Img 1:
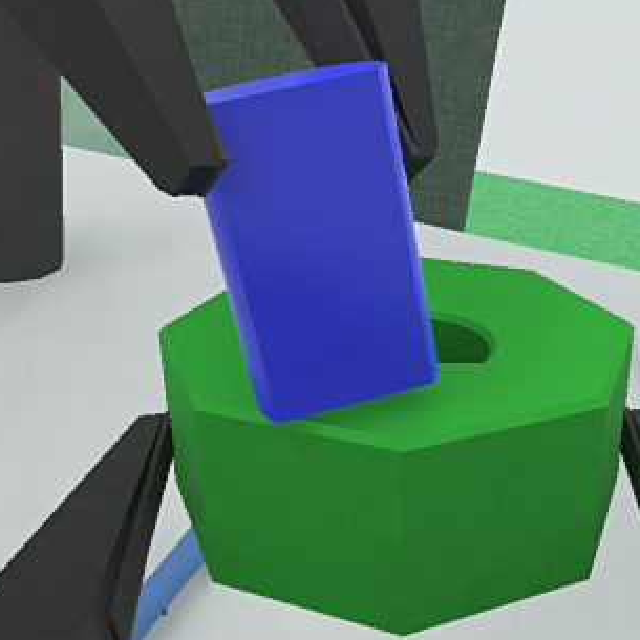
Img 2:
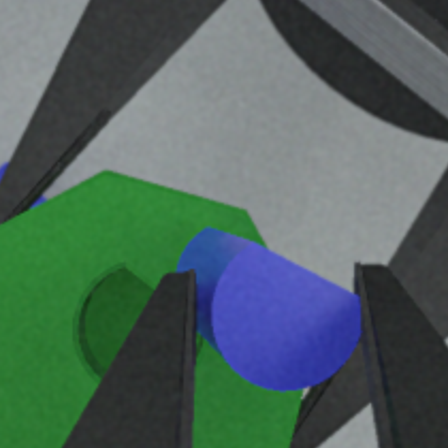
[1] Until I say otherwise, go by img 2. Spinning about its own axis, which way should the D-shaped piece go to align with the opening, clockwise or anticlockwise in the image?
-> It should go clockwise.
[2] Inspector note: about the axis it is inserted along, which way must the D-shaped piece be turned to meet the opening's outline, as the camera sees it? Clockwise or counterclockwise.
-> clockwise
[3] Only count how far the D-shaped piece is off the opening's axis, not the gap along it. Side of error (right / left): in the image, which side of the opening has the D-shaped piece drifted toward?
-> Right
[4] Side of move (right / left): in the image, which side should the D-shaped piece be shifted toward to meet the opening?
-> Left
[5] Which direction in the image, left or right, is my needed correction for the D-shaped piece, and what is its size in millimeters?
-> Left, 13.8 mm
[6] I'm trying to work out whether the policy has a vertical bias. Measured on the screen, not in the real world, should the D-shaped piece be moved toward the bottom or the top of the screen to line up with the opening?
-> Bottom
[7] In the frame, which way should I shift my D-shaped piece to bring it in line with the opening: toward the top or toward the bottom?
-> bottom
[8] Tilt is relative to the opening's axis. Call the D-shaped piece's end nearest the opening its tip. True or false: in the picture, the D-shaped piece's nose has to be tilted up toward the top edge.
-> False
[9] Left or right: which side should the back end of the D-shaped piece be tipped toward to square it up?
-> Left
